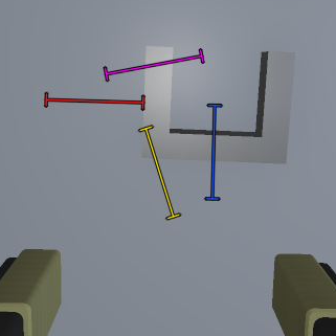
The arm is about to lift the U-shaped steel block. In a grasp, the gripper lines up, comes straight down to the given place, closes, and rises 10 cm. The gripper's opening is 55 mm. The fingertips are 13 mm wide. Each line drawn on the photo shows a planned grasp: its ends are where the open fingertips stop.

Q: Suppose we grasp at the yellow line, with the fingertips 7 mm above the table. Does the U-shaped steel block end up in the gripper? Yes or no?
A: No
